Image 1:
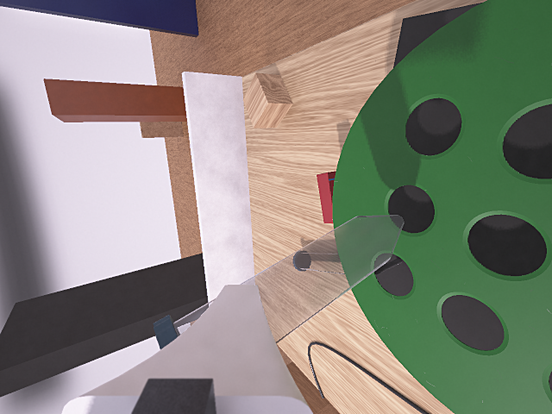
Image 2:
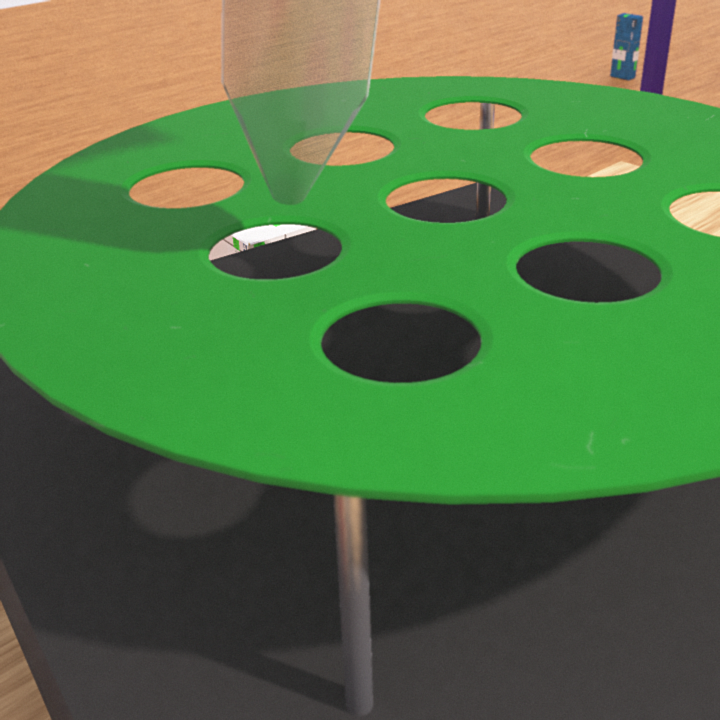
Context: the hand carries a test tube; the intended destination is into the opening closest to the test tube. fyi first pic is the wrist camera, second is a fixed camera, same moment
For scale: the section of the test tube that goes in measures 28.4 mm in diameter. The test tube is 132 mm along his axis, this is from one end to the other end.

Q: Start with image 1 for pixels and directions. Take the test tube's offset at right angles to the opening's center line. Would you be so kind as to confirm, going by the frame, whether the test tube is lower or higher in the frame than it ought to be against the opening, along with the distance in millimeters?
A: Lower, 4.2 mm
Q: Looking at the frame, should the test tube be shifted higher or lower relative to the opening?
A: Higher
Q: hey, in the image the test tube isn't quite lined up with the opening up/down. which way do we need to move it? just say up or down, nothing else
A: up
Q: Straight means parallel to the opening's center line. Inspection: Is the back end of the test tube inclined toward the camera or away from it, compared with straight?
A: The back end is inclined 8° away from the camera.
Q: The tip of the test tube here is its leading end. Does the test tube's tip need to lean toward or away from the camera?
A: It needs to lean away from the camera.
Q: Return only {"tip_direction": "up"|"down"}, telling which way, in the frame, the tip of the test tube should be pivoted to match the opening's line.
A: {"tip_direction": "down"}
